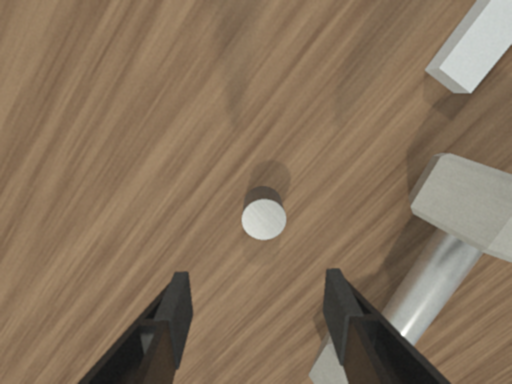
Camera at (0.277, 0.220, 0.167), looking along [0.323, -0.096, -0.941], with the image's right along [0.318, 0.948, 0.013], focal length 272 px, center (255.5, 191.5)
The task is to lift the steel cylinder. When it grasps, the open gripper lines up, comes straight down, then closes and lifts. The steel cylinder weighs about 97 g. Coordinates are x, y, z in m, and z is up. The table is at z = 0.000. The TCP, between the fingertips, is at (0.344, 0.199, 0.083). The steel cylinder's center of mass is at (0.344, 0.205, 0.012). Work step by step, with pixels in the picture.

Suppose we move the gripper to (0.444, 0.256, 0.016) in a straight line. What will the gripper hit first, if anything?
Path of the gripper's tip: (257, 291) to (376, 313)
Height above the table: 0.083 m to 0.016 m
After 0.088 m, a finger hits the dumbbell at (398, 321).
Answer: The dumbbell
